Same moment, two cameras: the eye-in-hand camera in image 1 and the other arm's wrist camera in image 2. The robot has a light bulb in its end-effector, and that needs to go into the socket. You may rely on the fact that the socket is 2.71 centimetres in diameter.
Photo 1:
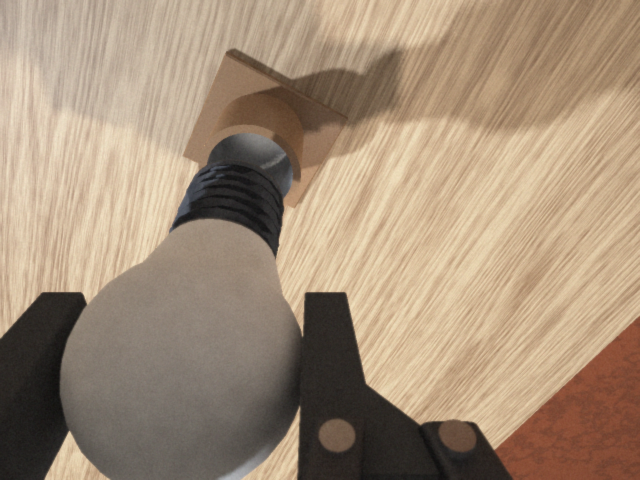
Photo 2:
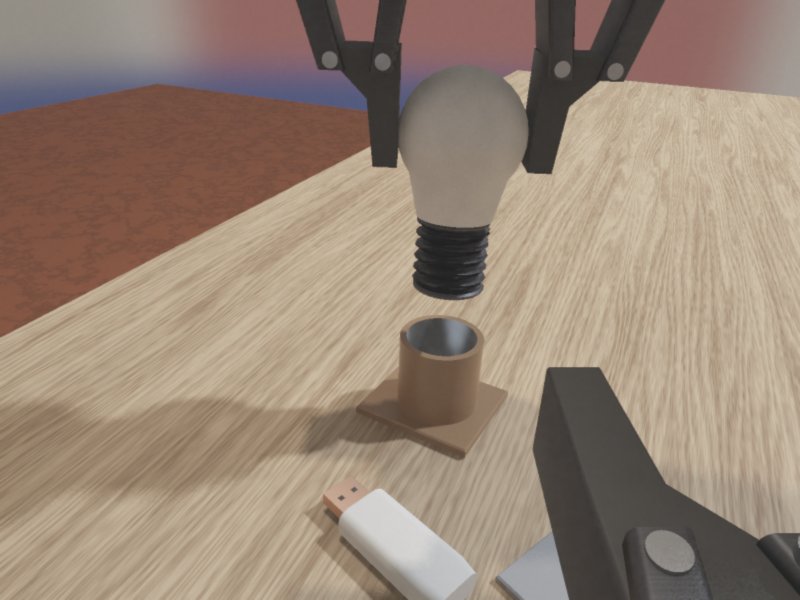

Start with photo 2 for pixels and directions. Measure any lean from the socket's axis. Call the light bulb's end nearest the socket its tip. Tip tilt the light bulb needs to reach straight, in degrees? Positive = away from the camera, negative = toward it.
+6°
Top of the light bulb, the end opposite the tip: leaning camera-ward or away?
Away
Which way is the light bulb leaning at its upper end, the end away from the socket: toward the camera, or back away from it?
Back away from it
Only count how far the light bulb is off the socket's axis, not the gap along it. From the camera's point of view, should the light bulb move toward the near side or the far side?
Toward the far side.
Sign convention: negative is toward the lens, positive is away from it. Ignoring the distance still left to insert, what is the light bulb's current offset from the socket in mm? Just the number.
-4.3
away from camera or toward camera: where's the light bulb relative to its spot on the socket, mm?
toward camera, 4.3 mm
